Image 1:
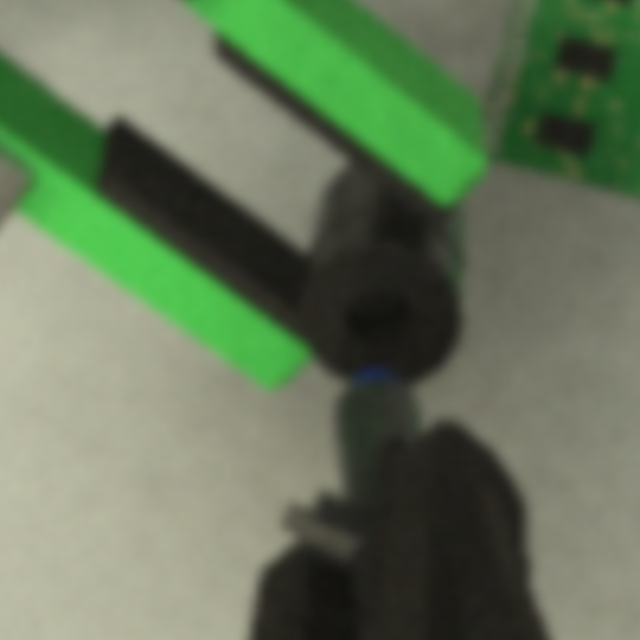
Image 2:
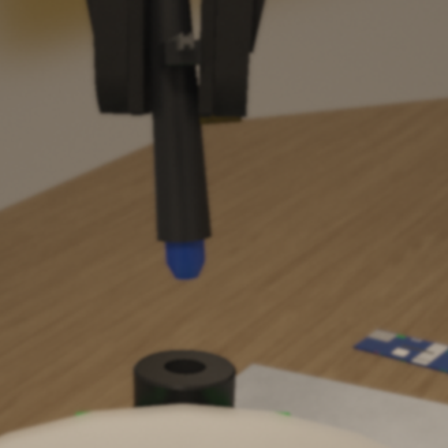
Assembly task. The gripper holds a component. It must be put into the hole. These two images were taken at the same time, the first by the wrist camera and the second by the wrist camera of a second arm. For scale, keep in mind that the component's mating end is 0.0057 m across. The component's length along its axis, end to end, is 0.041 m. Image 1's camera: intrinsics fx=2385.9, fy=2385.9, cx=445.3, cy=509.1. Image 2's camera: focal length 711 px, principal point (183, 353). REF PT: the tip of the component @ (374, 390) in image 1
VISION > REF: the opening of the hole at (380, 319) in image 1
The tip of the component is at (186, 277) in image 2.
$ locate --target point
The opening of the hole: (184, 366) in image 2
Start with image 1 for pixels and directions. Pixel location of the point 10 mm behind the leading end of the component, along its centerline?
(378, 441)

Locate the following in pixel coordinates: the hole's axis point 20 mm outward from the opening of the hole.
(368, 421)

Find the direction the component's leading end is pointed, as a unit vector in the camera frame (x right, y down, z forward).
[-0.06, -0.48, 0.88]

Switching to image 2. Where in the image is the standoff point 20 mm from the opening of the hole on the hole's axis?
(187, 234)

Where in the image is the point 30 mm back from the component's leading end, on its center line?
(172, 51)

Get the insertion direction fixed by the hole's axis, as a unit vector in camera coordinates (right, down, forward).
[-0.02, 0.93, 0.35]

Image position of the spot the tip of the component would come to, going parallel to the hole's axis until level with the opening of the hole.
(185, 365)

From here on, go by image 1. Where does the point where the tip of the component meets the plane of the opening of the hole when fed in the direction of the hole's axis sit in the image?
(382, 322)

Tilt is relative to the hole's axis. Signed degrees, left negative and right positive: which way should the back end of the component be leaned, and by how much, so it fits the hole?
-5°

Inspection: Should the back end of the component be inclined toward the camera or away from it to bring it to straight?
The back end should be inclined 3° away from the camera.

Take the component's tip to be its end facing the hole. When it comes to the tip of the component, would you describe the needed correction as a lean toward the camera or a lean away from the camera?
Toward

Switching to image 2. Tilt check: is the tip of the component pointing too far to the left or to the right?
right
